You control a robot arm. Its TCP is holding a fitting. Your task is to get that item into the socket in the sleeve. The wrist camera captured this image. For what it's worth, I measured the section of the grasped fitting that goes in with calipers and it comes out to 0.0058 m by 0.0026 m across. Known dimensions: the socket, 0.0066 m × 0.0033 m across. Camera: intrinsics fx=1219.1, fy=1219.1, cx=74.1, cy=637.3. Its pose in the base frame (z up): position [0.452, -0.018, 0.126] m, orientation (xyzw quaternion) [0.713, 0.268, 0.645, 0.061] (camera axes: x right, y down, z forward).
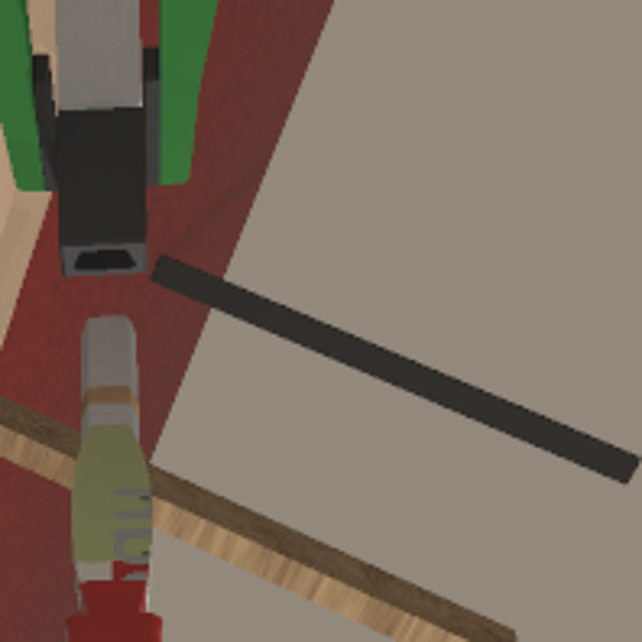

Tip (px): (108, 325)
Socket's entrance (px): (104, 260)
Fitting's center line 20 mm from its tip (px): (110, 465)
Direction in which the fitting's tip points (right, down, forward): [0.00, -0.82, 0.57]
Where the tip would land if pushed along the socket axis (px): (106, 269)
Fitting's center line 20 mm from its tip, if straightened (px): (112, 498)
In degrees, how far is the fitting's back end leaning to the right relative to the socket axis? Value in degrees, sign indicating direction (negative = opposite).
0
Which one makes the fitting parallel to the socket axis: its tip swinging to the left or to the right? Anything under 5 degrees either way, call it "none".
none
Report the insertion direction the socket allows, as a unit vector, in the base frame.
[0.00, 0.88, -0.47]
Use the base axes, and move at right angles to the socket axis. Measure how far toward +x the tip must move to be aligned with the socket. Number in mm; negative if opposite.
-2
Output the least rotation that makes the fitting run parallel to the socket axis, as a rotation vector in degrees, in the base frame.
[-1, 8, 15]
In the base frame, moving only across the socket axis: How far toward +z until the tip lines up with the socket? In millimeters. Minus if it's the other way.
0
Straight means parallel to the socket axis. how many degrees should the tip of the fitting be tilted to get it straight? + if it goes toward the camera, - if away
+17°
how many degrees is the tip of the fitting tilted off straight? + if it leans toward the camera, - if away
-17°
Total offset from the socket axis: 2 mm
